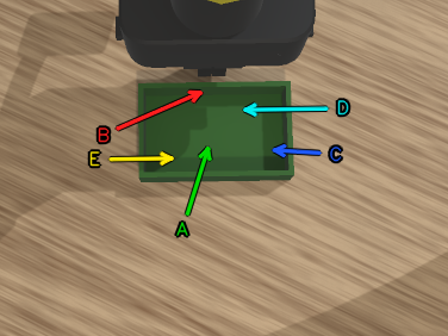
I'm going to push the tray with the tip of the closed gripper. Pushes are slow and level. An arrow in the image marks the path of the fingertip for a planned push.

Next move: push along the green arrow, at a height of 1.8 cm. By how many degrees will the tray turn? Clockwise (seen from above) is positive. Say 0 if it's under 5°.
0
